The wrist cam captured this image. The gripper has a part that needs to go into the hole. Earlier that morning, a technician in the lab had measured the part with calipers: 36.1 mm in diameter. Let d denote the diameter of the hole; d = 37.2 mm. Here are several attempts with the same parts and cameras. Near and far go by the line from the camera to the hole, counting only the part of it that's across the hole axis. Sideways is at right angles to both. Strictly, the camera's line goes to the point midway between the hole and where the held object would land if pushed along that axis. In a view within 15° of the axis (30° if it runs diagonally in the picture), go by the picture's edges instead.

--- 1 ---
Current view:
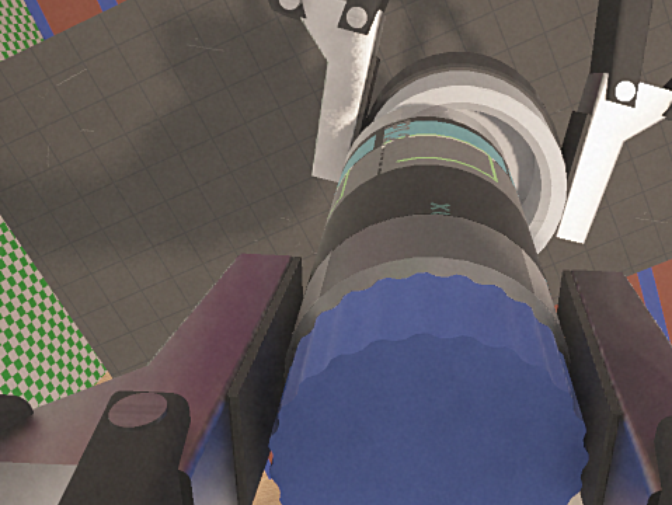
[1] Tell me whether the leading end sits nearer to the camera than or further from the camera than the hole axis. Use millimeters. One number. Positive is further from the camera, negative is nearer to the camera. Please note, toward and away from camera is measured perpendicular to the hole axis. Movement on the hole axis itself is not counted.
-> -3

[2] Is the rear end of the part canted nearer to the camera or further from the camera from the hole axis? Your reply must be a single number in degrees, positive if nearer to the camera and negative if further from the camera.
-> -2

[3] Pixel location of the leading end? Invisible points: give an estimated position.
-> (426, 183)

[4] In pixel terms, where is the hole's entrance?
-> (460, 192)

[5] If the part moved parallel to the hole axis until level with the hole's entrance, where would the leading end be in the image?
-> (426, 177)

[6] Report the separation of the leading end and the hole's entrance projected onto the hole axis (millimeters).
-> 4 mm

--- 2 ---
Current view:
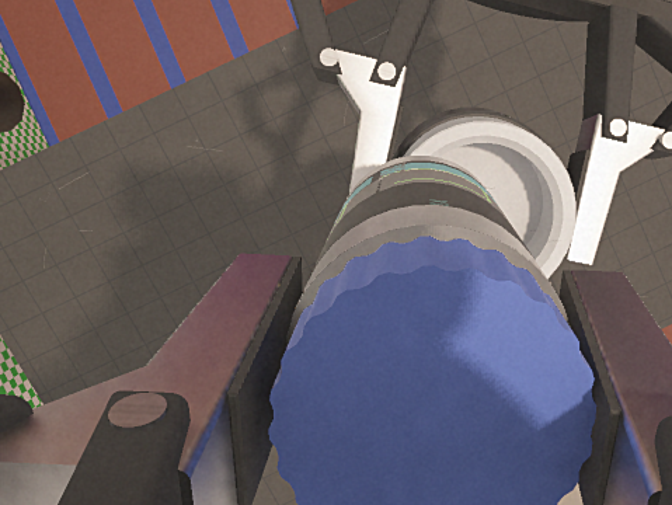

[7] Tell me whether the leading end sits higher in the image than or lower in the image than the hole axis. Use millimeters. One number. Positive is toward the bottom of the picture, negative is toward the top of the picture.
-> 0

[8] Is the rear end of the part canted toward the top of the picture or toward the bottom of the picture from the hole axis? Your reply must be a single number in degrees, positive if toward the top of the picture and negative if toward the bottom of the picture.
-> 0

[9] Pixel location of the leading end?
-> (419, 234)

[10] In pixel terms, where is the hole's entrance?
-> (482, 217)

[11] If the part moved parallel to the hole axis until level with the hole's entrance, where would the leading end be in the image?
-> (418, 216)

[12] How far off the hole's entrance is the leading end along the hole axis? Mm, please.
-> Hard to tell when looking along the axis: probably 13 to 32 mm. A look from the side would help.

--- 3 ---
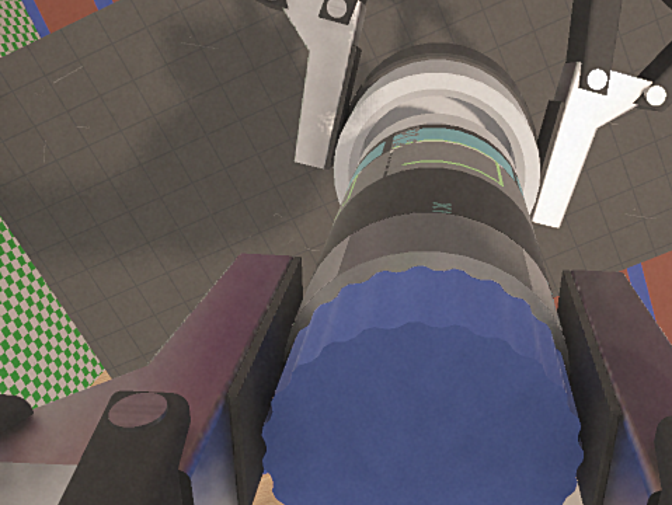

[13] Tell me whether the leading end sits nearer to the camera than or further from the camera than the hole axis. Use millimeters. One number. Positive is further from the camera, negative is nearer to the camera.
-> 0

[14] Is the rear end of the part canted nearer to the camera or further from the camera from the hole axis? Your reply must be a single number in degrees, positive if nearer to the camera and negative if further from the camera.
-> 0

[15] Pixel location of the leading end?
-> (436, 192)

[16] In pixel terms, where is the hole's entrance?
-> (436, 177)

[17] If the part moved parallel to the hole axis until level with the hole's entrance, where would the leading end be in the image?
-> (436, 177)

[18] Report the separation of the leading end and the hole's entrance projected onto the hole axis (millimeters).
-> 10 mm

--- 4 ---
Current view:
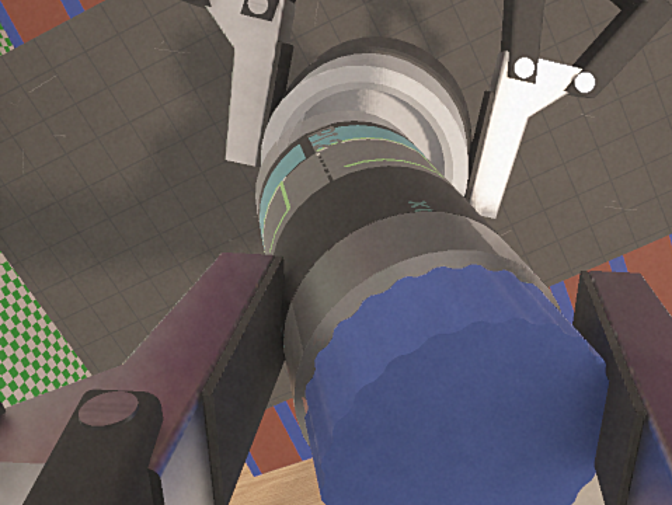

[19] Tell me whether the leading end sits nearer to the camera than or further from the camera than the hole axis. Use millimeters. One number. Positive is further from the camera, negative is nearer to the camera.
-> 1

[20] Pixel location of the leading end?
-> (342, 190)

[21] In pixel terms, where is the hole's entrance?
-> (364, 170)

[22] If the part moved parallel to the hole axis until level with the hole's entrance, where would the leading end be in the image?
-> (350, 171)

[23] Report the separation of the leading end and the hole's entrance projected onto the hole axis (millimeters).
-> 13 mm
